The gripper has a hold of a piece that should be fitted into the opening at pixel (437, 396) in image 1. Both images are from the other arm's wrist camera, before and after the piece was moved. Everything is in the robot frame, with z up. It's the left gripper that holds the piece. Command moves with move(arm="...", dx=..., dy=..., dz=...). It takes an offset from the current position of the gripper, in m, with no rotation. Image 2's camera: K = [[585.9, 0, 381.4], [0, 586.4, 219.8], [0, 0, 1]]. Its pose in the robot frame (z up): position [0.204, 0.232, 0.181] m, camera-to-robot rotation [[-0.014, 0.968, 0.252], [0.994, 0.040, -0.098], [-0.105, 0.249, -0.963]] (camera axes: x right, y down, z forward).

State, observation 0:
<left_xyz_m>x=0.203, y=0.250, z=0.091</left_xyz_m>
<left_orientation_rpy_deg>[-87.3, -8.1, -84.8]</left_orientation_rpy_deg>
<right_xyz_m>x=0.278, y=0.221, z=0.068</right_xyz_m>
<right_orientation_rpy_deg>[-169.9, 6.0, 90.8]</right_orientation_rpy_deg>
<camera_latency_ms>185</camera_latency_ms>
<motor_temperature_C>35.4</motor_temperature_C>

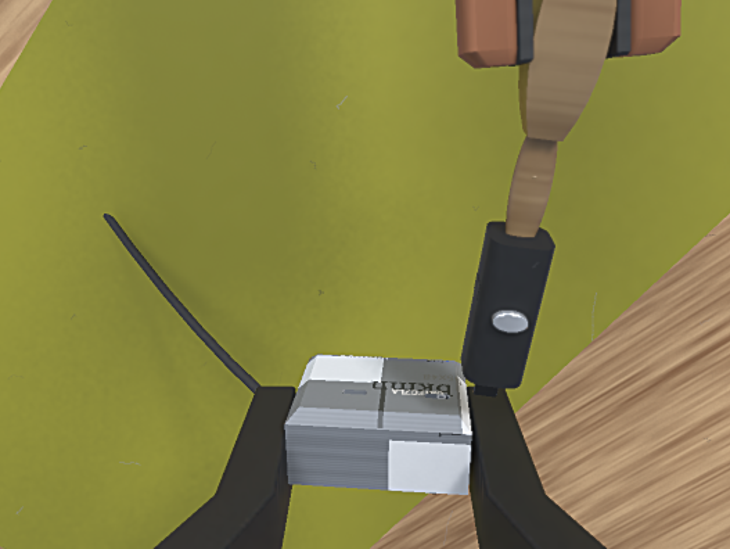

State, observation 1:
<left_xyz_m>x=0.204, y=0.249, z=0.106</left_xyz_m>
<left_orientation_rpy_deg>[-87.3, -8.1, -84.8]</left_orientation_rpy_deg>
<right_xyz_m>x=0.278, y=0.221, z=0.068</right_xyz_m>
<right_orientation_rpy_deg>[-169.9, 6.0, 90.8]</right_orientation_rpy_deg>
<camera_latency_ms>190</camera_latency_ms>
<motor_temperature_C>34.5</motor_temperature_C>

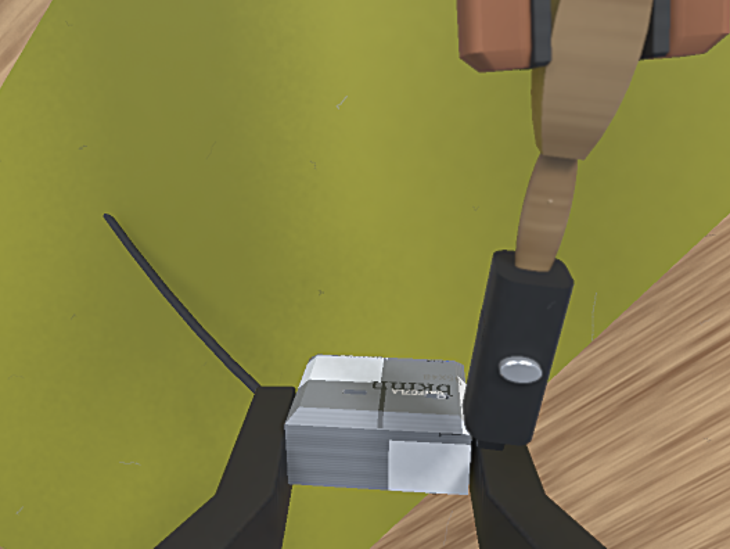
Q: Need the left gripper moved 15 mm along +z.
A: move(arm="left", dx=0.000, dy=0.000, dz=0.015)
